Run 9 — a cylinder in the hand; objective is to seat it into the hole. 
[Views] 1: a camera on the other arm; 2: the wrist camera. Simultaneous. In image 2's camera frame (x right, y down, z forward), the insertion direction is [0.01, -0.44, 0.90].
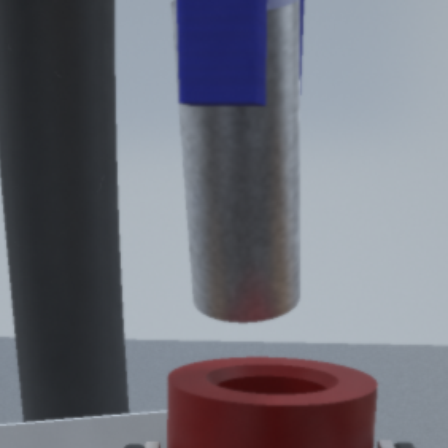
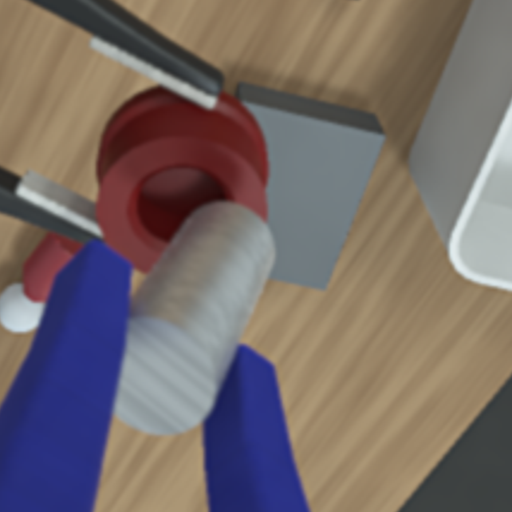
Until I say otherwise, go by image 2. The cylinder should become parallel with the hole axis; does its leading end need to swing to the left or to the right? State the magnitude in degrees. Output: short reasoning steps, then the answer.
Leading end at [227, 247]
30 mm back along its center line: [187, 316]
If it were straight, that would be at [233, 353]
The difference has a component of 44.4 px to the left
At about 5.85 px/mm, that's 44.4 / 5.85 = 7.6 mm
Its tail end leans asin(7.6 / 30) = 15° that way, so its leading end points to the right
=> Left, 15°
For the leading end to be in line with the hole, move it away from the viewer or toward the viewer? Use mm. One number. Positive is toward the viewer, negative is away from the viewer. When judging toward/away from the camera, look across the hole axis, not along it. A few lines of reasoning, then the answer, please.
Image 2: leading end at [227, 247], hole at [181, 212]
Image 1: leading end at [246, 296], hole at [272, 378]
Let g be the gap along the axis, d the offset away from image 2's camera, and s the offset to the right in image 2
s ≈ 9.2 mm
In image 2 it looks 6.9 mm out along the axis: 0.56 g + 0.83 d - 0.03 s = 6.9
In image 1 it looks 14.5 mm out along the axis: 0.97 g + 0.12 d + 0.19 s = 14.5
Solving: g = 13.2 mm, d = -0.2 mm
=> -0.2
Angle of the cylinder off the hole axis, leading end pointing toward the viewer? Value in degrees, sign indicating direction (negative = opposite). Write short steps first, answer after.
Leading end at [227, 247]
30 mm back along its center line: [187, 316]
If it were straight, that would be at [233, 353]
The difference has a component of 30.5 px toward the viewer
At about 4.57 px/mm, that's 30.5 / 4.57 = 6.7 mm
Its tail end leans asin(6.7 / 30) = 13° that way, so its leading end points away from the viewer
=> -13
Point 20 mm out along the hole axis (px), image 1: [276, 264]
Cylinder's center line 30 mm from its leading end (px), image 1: [240, 131]
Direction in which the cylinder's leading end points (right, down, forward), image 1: [0.05, 0.83, 0.56]
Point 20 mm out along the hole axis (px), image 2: [180, 270]
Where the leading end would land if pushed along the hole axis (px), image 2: [224, 210]
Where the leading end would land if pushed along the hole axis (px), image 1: [244, 368]
